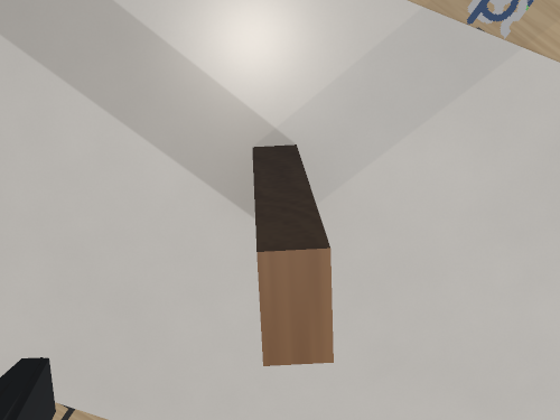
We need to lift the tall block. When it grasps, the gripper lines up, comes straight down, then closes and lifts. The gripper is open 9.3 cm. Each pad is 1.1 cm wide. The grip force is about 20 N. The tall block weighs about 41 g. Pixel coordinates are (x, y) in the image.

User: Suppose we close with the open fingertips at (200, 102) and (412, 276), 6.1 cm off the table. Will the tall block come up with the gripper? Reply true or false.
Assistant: false
